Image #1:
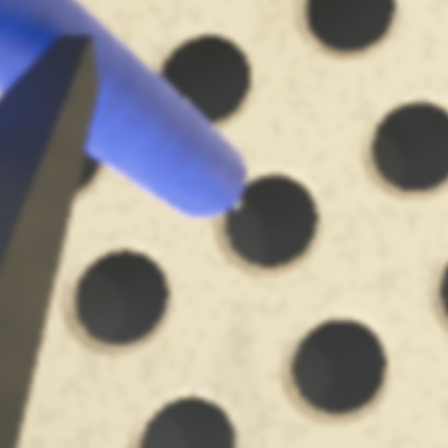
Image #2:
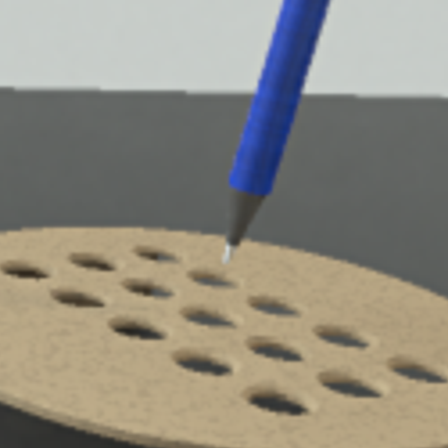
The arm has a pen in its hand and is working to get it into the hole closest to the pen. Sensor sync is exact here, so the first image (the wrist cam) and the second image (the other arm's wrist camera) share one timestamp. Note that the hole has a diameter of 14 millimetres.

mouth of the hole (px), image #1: (269, 220)
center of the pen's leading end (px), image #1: (236, 202)
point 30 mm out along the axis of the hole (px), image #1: (215, 213)
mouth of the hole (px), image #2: (211, 316)
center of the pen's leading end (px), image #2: (226, 263)
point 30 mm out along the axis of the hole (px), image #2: (230, 200)
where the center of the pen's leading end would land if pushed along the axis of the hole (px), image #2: (217, 314)
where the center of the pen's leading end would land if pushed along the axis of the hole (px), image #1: (260, 205)
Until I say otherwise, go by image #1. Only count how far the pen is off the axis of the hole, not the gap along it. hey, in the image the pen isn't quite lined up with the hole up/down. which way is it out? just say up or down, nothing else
up
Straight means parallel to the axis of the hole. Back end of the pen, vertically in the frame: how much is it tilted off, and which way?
7°, up
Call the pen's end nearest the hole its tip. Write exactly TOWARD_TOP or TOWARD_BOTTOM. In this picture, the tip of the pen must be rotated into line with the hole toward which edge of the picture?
TOWARD_TOP
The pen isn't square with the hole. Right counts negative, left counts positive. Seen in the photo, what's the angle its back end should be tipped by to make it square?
2°
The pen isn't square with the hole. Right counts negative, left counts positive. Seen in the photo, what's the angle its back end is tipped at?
-2°
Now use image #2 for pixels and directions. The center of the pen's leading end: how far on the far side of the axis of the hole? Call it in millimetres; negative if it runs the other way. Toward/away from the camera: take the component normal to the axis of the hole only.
+2.0
